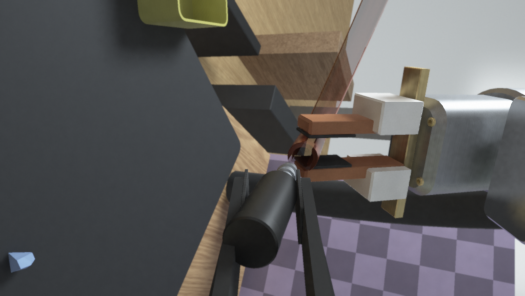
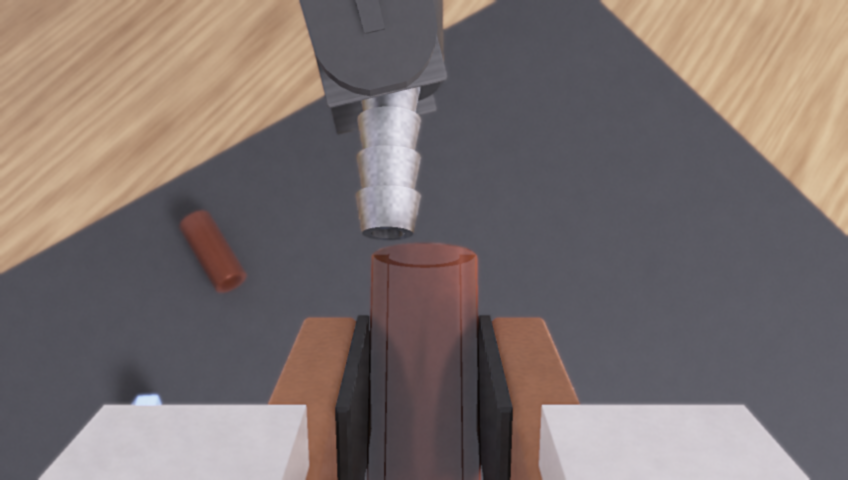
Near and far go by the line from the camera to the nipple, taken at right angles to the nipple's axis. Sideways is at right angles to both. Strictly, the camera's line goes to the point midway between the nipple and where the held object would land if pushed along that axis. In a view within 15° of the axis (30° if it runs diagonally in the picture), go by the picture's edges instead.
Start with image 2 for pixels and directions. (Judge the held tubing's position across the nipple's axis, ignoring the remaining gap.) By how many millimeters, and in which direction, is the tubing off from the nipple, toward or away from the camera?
5.5 mm toward the camera
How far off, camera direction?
5.5 mm too close to the camera.
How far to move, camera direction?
5.5 mm away from the camera.
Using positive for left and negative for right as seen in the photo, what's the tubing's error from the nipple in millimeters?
-5.4 mm
